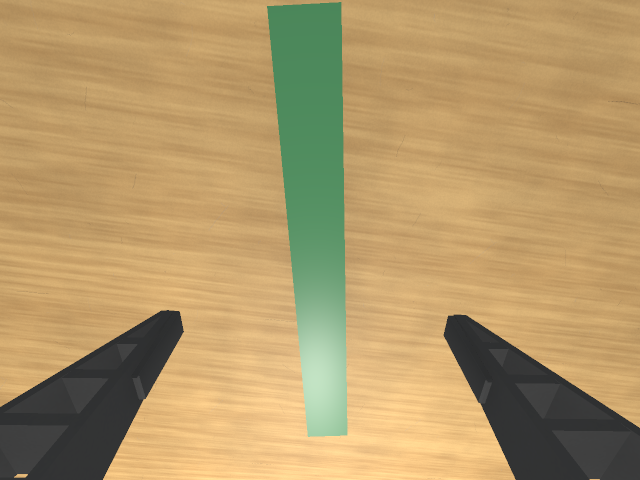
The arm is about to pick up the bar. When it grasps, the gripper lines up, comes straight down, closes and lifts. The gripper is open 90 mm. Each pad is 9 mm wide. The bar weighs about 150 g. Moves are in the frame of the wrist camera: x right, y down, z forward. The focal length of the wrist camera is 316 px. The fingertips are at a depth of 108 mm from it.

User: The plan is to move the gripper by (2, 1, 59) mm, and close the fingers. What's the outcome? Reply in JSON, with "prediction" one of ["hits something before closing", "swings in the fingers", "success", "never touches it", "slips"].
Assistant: {"prediction": "never touches it"}

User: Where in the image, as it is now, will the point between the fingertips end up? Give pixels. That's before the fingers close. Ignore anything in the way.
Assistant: (319, 296)

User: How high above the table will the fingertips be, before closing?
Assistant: 28 mm
